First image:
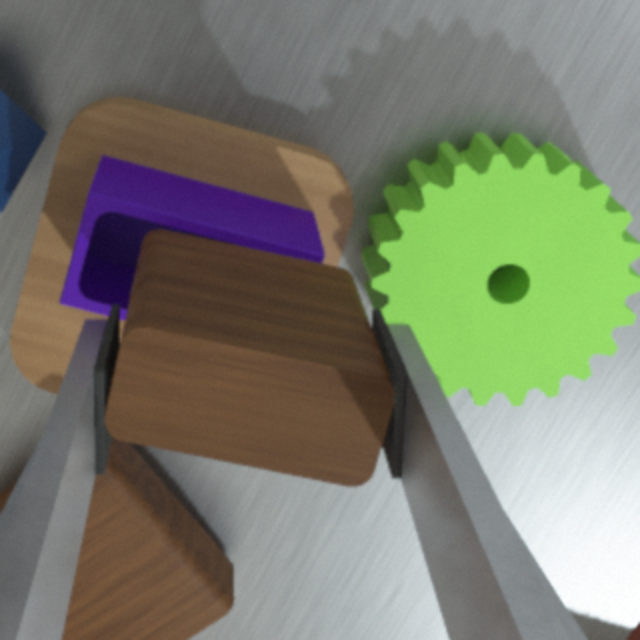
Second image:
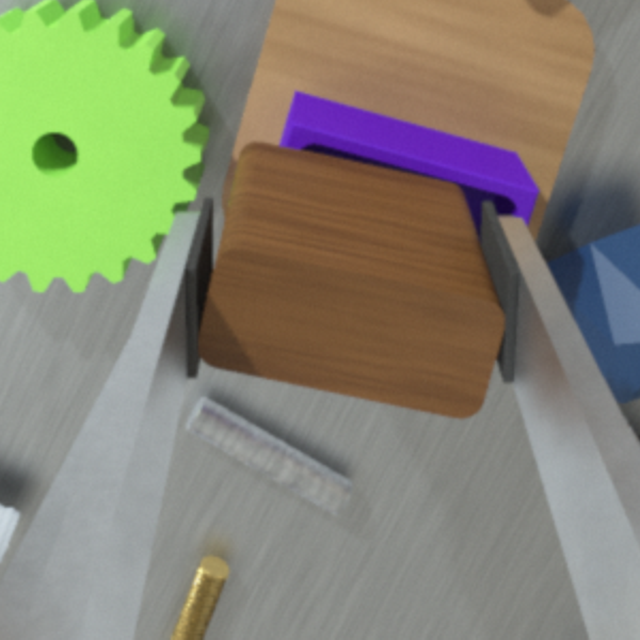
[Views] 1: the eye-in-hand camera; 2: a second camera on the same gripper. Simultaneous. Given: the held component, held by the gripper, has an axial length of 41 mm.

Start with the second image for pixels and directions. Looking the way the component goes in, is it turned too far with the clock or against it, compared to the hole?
Against it
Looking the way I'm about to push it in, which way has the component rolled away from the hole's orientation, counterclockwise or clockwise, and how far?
Counterclockwise, 3°.
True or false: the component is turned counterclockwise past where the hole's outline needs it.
True
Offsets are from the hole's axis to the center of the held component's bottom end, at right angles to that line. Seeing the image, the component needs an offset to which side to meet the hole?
The right
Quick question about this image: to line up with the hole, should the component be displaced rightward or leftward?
It should be displaced rightward.
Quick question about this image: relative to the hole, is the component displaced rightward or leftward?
It's displaced leftward.
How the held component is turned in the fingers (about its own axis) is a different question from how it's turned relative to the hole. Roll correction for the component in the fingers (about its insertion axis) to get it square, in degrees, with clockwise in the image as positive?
-12°
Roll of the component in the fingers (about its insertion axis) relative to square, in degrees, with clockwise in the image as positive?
12°
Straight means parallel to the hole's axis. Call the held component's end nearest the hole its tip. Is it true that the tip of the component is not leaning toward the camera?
No
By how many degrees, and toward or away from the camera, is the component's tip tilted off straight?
2 degrees, toward the camera.
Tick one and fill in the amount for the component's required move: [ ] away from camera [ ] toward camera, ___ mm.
Away from camera, 2.9 mm
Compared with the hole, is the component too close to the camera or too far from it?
Too close
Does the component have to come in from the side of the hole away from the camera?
No
